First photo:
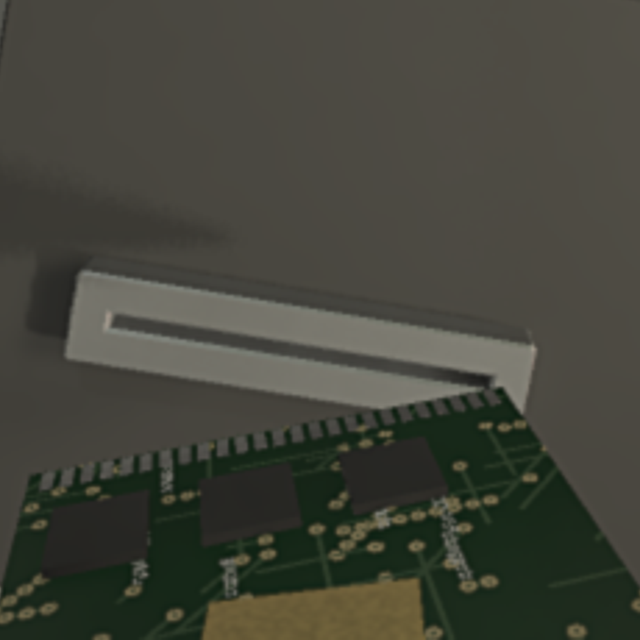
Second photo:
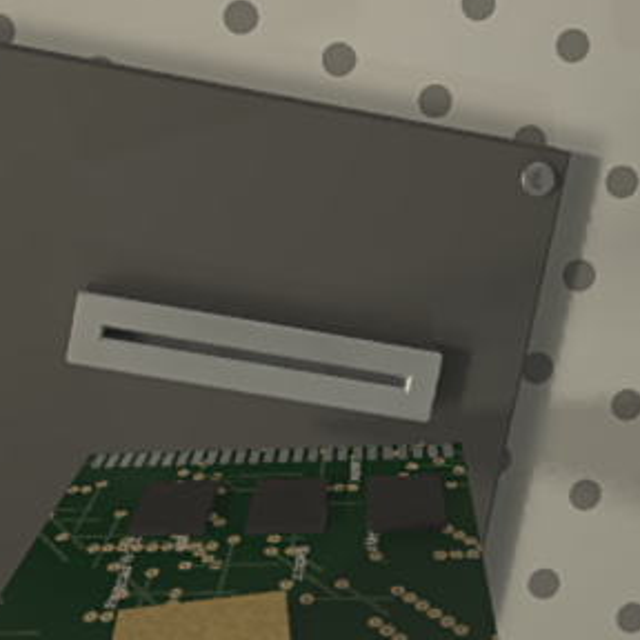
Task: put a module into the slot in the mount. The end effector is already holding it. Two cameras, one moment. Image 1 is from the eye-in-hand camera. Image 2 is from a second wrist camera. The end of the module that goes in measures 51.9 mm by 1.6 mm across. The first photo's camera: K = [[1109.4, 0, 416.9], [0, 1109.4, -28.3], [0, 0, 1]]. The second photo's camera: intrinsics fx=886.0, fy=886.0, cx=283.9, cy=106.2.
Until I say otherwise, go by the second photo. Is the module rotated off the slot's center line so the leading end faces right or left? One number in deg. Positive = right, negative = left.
9.2
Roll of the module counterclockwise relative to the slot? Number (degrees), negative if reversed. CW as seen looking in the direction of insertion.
16.0
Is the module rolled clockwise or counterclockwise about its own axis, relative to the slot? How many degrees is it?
Counterclockwise, 16.0°
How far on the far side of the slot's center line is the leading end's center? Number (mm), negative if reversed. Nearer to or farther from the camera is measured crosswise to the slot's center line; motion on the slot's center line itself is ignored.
3.1
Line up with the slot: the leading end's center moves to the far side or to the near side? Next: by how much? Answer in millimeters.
Near side, 3.1 mm
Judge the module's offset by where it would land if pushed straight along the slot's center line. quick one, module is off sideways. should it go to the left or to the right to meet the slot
to the left
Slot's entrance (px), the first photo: [302, 353]
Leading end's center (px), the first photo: [277, 434]
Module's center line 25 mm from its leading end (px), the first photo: [302, 565]
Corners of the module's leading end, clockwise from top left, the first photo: [36, 472], [496, 386], [498, 399], [38, 487]
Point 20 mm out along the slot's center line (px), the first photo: [294, 426]
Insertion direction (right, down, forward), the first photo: [-0.05, -0.09, 0.99]
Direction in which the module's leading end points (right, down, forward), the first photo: [-0.21, -0.06, 0.98]
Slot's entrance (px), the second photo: [257, 359]
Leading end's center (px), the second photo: [271, 453]
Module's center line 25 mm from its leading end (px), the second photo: [245, 566]
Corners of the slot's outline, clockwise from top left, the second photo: [106, 327], [406, 378], [404, 389], [104, 339]
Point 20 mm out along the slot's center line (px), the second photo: [260, 409]
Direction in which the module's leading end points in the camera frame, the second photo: [0.11, -0.12, 0.99]
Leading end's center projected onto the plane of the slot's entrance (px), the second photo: [265, 376]
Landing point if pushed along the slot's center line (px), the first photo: [291, 332]
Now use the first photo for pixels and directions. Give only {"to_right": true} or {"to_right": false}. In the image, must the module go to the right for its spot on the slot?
{"to_right": true}
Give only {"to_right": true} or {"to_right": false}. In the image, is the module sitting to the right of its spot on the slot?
{"to_right": false}
